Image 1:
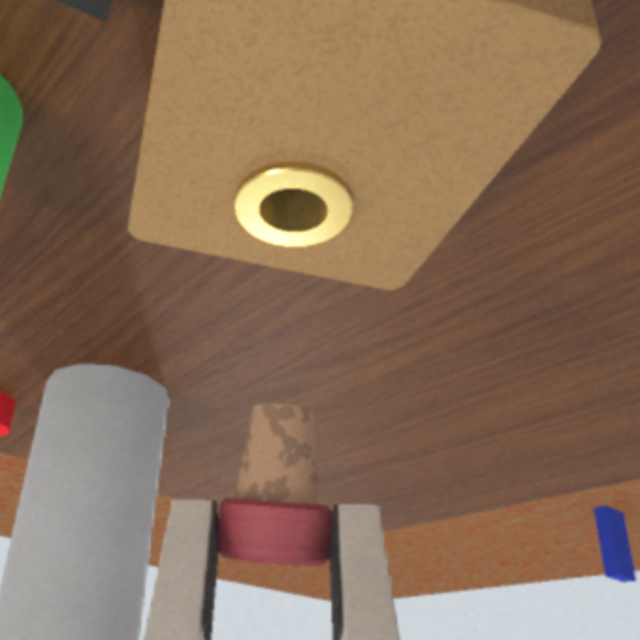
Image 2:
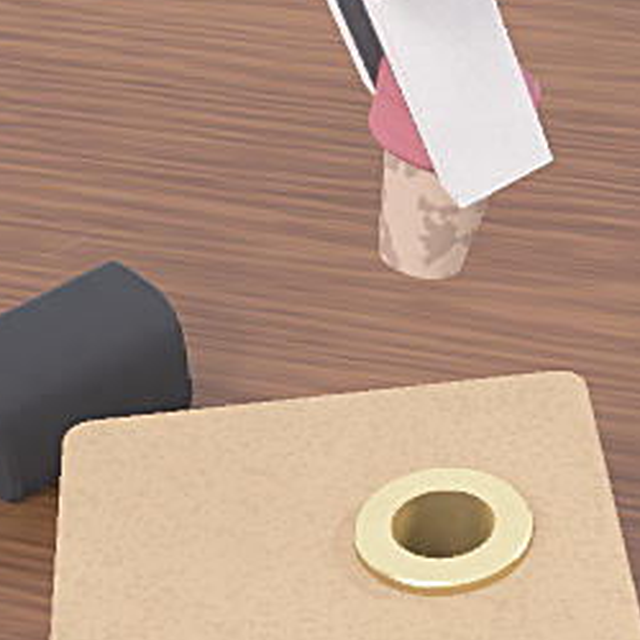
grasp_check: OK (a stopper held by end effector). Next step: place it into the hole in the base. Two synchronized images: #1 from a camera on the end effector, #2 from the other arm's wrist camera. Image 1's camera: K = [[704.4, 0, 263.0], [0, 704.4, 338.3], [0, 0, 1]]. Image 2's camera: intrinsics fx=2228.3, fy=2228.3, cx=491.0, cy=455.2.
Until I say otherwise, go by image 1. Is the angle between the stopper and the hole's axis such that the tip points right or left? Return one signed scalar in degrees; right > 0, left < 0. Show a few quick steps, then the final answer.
Tip at x=283, y=408
20 mm back along its center line: x=275, y=511
If it were straight, that would be at x=278, y=508
The difference has a component of 2.5 px left
At about 5.31 px/mm, that's 2.5 / 5.31 = 0.5 mm
Its back end leans asin(0.5 / 20) = 1° that way, so its tip points right
=> 1

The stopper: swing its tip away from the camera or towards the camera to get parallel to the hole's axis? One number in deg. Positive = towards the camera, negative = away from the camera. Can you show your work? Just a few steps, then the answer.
If it were straight, the stopper would be seen about 67° from end-on
It's seen about 83° from end-on
Its back end leans 83 - 67 = 16° away from the camera, so its tip points towards the camera
=> -16

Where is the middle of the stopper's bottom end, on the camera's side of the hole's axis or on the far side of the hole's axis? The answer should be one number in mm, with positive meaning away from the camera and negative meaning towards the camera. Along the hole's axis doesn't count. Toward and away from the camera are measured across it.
0.0
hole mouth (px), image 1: x=293, y=211
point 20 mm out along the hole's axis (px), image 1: x=290, y=283
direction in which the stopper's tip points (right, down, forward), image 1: [0.07, -0.97, 0.22]
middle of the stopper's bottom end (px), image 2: x=420, y=256
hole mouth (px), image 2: x=442, y=523
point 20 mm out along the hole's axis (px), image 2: x=434, y=421
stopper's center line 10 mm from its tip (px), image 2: x=434, y=194
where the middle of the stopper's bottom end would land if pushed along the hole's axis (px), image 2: x=443, y=524
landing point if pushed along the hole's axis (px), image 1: x=292, y=211
